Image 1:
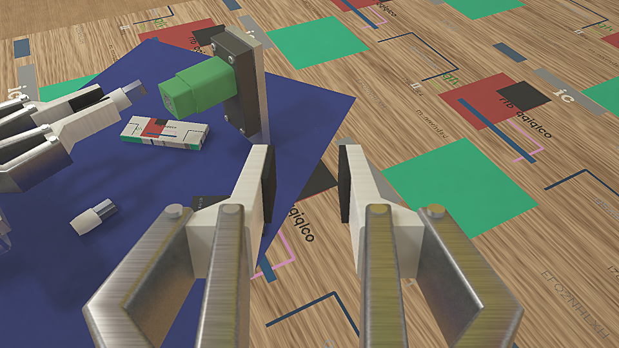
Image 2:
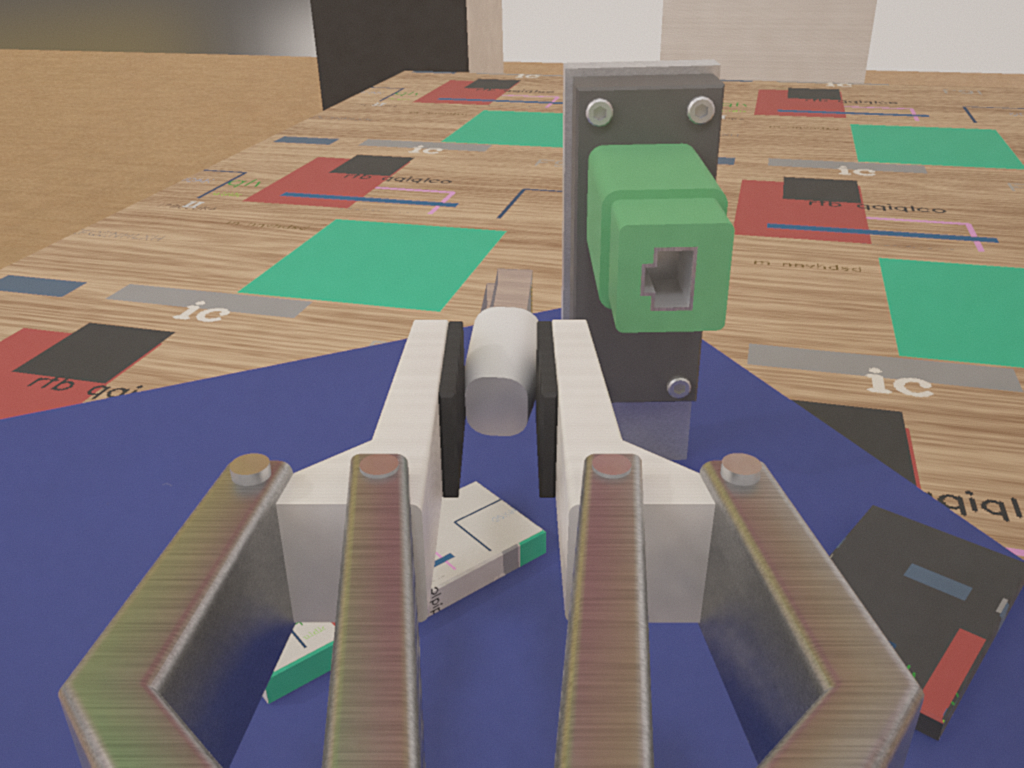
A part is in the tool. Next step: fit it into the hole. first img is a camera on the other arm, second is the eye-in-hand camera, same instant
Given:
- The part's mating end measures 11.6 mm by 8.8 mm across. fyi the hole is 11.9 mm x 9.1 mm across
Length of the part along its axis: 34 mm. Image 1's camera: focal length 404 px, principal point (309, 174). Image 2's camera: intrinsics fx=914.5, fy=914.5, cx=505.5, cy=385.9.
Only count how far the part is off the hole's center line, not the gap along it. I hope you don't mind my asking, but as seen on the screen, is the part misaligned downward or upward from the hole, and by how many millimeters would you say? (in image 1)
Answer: Upward, 18.2 mm
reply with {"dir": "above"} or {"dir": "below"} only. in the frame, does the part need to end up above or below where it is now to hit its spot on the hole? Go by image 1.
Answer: {"dir": "below"}
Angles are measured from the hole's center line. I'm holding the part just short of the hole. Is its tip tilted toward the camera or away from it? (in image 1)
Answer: Toward the camera.
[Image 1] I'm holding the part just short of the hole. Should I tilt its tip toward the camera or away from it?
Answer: Away from the camera.
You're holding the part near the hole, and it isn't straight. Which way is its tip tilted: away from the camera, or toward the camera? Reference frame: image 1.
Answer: toward
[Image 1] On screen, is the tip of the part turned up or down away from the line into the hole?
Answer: up
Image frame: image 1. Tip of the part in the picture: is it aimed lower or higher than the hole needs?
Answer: higher
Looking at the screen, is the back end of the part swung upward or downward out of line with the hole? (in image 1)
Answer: downward
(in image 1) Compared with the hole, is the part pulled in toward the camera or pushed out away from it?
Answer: Pushed out
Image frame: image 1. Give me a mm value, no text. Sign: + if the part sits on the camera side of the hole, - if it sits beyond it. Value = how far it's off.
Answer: -25.3
